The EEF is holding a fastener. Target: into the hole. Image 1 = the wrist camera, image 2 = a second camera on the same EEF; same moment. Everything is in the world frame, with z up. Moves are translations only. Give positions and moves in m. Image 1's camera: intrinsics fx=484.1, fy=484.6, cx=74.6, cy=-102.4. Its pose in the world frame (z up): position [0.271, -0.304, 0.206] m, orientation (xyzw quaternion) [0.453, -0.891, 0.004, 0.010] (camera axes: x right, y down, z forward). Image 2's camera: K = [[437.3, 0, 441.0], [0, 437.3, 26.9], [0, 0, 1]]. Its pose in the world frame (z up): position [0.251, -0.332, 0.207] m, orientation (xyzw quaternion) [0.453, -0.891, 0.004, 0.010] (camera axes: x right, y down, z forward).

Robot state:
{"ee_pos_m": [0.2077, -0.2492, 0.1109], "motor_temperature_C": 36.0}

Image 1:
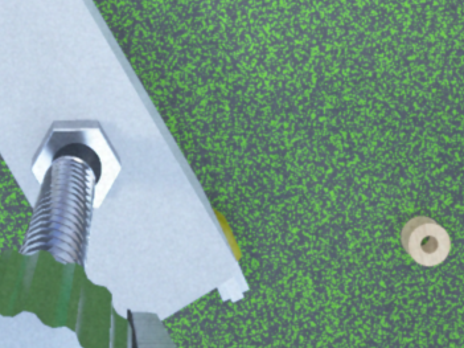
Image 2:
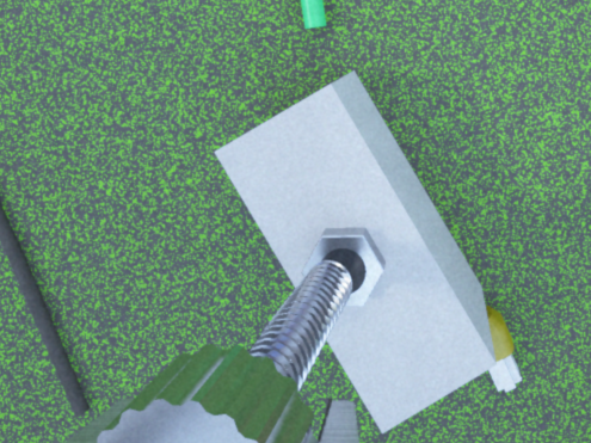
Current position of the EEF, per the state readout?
[0.2077, -0.2492, 0.1109]
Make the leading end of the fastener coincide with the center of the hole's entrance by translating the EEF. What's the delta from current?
[-0.0026, -0.0008, -0.0094]
